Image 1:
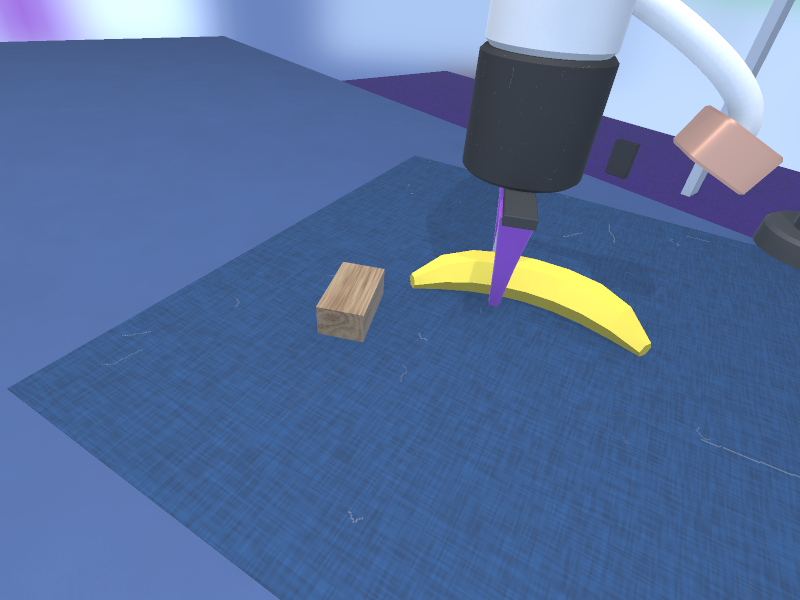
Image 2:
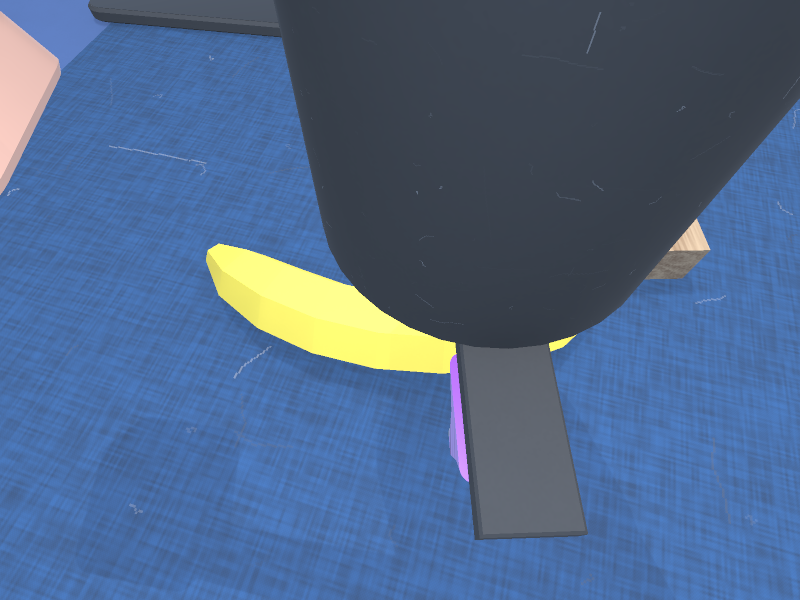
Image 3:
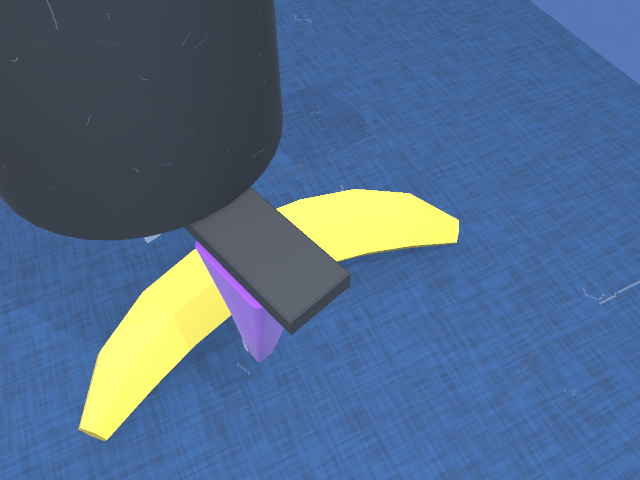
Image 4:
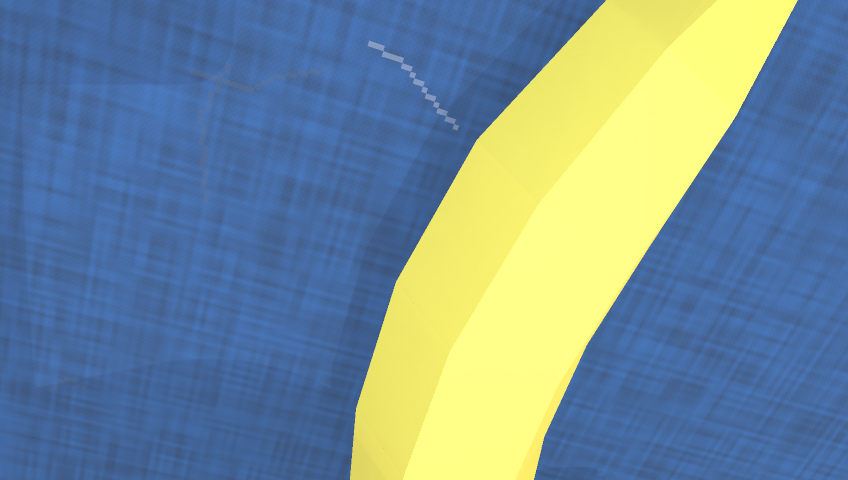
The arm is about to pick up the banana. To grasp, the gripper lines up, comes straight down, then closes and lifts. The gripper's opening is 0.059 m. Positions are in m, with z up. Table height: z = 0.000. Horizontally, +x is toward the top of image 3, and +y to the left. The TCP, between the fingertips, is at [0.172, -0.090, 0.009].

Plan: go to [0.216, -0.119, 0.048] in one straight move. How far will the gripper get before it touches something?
All the way
